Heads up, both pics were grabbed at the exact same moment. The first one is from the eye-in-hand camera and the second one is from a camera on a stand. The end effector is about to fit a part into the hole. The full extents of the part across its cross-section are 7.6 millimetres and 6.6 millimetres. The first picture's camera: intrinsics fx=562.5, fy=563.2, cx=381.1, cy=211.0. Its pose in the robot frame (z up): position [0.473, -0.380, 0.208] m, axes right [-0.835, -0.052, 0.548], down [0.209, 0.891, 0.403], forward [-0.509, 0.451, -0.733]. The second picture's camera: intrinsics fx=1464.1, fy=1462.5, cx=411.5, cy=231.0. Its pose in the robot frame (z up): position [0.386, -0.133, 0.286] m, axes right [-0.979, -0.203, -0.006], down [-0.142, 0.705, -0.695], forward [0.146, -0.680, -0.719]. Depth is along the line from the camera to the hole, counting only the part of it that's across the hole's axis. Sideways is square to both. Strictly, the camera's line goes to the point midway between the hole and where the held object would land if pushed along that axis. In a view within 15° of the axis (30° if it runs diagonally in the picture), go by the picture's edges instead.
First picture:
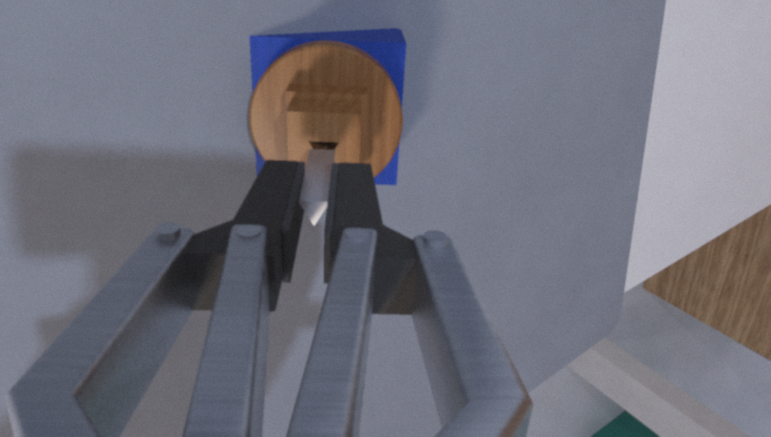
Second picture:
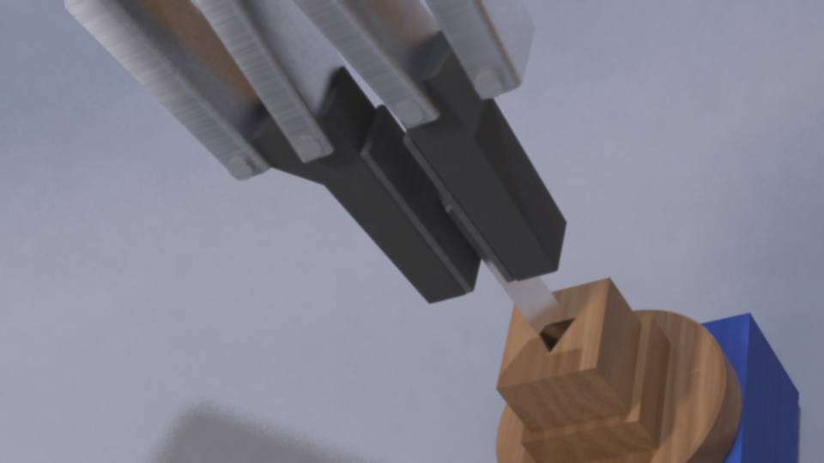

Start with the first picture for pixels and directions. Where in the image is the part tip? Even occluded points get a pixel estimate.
(322, 156)

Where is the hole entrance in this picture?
(323, 150)

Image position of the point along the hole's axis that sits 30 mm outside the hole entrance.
(317, 192)

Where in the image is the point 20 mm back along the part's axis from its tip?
(318, 184)

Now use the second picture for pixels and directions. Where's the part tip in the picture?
(541, 318)

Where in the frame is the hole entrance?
(553, 332)

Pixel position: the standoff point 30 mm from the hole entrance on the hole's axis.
(478, 230)

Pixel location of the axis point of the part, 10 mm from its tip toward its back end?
(516, 284)

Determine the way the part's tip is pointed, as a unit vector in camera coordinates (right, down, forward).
[0.51, 0.67, 0.54]

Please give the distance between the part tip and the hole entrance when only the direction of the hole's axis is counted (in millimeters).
4.7

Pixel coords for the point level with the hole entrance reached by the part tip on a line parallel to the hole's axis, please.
(552, 333)

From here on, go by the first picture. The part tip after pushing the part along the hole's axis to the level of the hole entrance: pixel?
(323, 150)

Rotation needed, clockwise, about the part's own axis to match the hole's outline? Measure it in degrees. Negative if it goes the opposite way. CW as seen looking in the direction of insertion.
0

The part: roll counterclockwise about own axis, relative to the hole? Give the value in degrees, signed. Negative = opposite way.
0

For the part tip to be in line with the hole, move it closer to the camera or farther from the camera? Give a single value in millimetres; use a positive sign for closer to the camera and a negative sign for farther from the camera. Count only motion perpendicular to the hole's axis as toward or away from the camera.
0.2

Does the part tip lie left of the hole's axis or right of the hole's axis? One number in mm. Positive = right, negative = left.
-0.1
